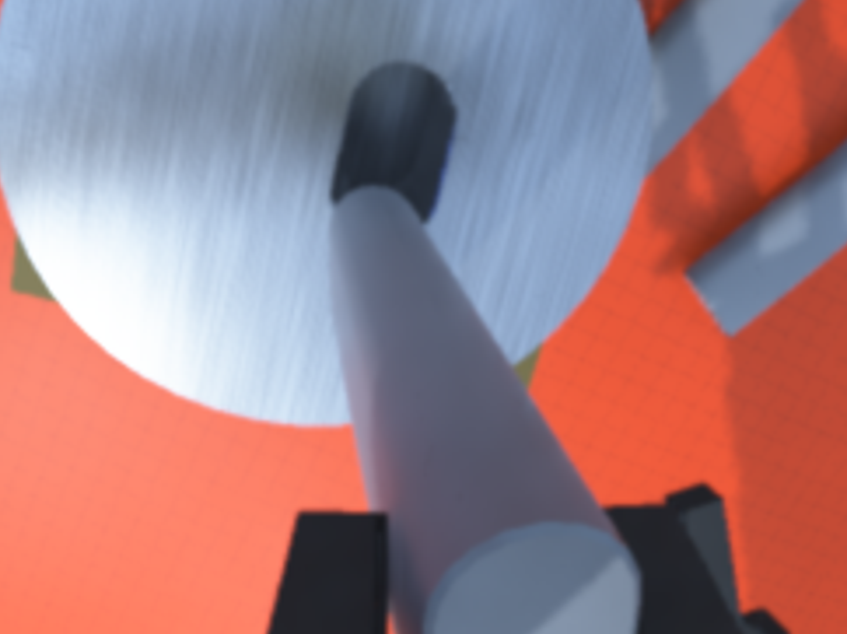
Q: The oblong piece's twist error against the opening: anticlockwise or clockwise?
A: The twist error is anticlockwise.
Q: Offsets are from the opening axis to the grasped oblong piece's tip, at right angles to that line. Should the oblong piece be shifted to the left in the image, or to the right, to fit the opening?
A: It should be shifted to the right.
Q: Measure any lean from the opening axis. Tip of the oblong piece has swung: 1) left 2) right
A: 1
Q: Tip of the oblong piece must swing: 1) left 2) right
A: 2
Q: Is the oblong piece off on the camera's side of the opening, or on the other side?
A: the other side
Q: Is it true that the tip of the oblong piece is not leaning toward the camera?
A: Yes
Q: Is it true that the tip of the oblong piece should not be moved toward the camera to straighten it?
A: No
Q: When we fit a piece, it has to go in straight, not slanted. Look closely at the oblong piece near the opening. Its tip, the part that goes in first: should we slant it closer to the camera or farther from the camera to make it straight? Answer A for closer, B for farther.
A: A
